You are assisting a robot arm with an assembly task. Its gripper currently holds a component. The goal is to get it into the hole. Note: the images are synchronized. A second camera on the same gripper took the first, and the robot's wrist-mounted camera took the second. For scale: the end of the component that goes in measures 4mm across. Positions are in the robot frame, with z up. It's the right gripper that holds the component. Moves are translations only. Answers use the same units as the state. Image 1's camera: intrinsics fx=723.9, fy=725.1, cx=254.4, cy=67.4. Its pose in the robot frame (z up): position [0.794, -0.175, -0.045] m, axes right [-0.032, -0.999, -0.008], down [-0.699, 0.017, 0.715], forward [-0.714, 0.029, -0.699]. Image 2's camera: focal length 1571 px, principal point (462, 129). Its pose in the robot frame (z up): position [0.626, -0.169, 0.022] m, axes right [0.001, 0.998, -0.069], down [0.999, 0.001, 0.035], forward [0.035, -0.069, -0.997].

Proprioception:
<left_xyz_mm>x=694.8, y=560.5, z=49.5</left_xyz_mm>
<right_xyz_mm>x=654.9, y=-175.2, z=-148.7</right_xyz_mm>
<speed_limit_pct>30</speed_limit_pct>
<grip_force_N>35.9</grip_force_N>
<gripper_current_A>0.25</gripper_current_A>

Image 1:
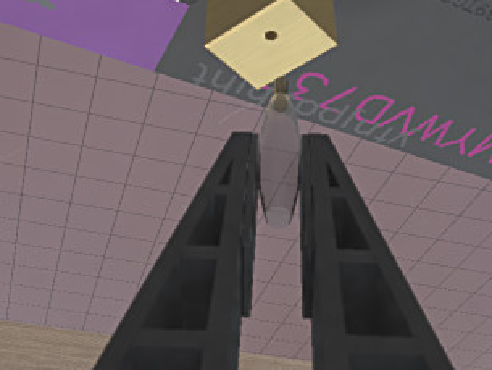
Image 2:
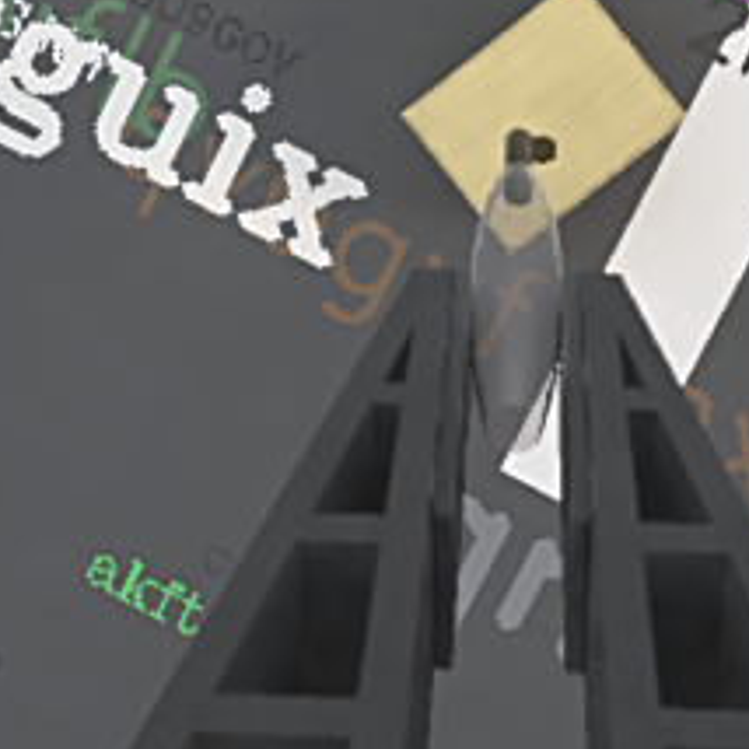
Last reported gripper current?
0.25 A

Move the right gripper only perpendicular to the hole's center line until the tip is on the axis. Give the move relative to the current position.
x=2.1, y=2.9, z=0.0
